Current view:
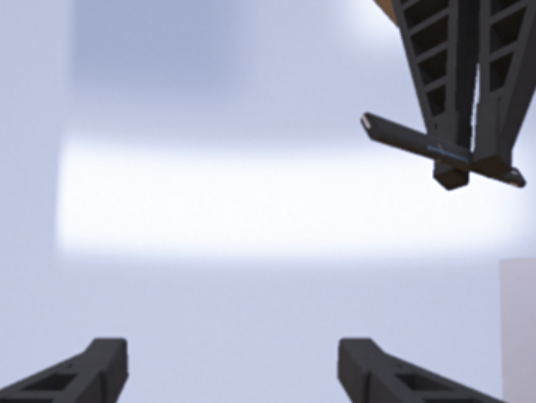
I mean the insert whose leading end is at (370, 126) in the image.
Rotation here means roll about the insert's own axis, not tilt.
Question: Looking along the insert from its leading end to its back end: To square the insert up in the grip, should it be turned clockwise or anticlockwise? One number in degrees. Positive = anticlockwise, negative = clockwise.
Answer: -22

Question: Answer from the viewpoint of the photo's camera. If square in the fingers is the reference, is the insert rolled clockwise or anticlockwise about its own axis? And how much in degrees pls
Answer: Anticlockwise, 22 deg

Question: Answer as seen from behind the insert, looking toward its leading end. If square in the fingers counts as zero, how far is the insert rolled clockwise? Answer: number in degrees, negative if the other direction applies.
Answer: 22
